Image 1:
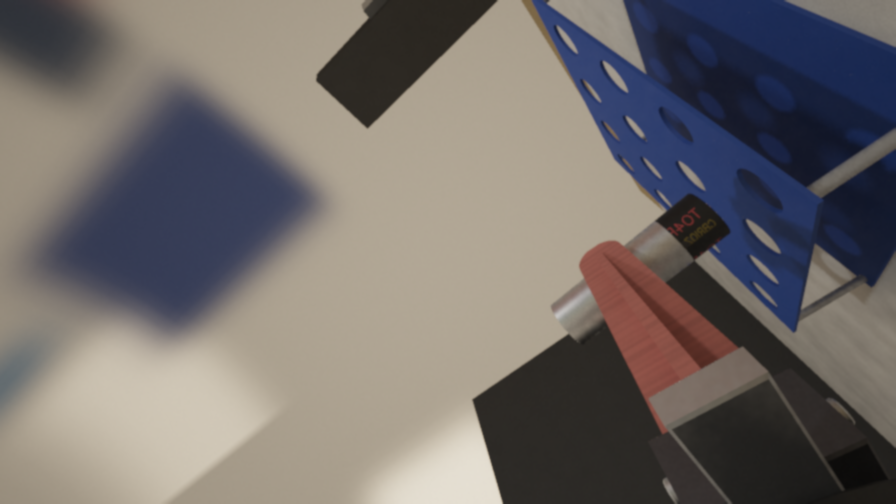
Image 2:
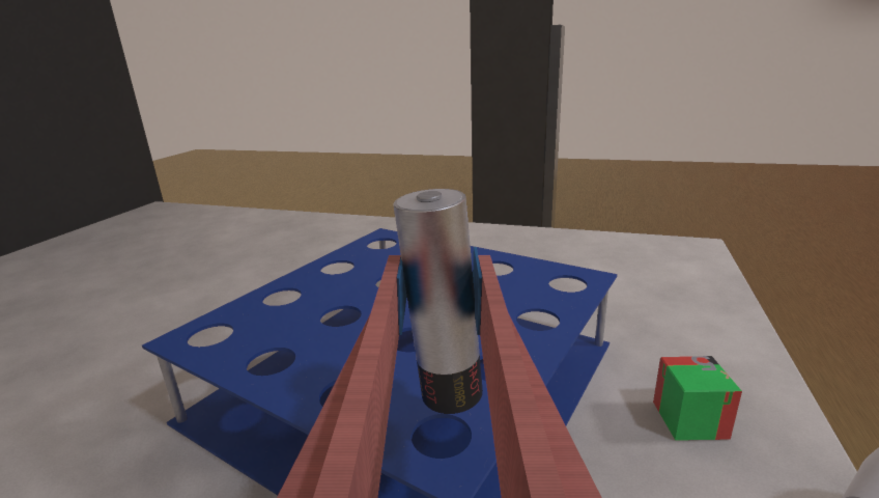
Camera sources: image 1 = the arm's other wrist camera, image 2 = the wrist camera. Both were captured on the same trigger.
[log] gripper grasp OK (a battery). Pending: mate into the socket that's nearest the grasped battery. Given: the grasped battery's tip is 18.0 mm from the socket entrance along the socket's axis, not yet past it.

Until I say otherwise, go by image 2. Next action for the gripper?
Tilt the battery's back end 4° to the right, pivoting on its leading end. Move the battery 4 mm to the left. Then push it straight in.
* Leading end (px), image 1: (709, 212)
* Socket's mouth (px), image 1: (758, 190)
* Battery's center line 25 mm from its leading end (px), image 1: (654, 255)
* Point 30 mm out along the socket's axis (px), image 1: (687, 240)
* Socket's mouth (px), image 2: (441, 434)
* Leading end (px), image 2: (452, 393)
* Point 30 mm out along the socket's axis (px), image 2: (437, 365)
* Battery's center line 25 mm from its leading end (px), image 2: (445, 331)
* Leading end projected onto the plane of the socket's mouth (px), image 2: (453, 434)
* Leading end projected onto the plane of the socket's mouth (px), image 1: (753, 181)
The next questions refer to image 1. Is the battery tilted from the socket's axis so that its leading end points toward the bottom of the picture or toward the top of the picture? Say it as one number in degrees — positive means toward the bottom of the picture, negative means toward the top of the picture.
-3
